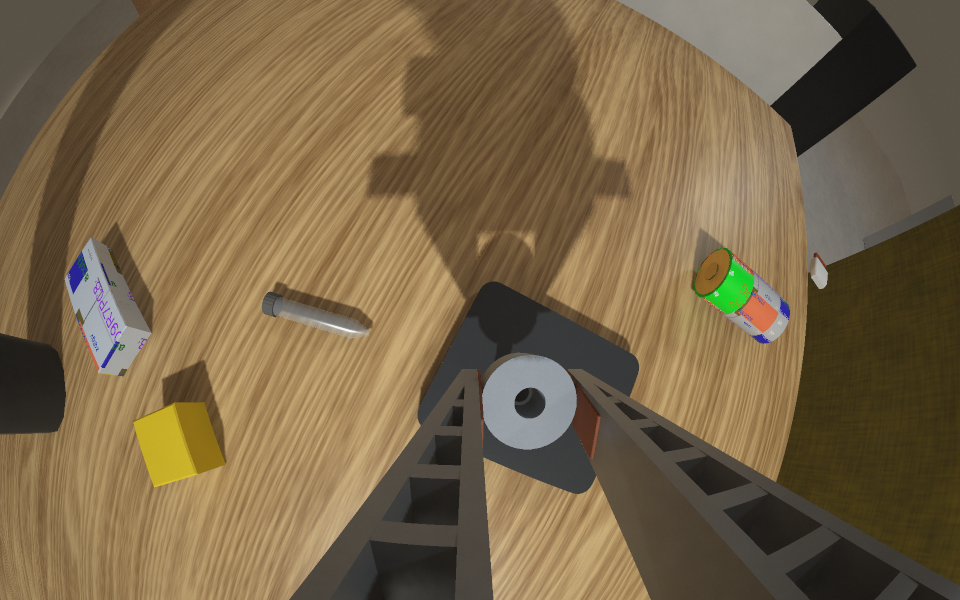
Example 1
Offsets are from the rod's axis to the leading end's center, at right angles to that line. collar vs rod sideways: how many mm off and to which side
1 mm, left
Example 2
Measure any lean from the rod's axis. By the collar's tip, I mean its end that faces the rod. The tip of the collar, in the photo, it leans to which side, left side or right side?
right
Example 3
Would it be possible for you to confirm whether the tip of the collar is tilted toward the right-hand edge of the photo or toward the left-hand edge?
It is tilted toward the right-hand edge.
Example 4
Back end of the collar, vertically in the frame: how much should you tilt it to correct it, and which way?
7°, up
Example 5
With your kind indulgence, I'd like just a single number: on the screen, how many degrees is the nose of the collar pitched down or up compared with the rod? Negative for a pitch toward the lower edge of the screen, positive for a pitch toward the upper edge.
+7°
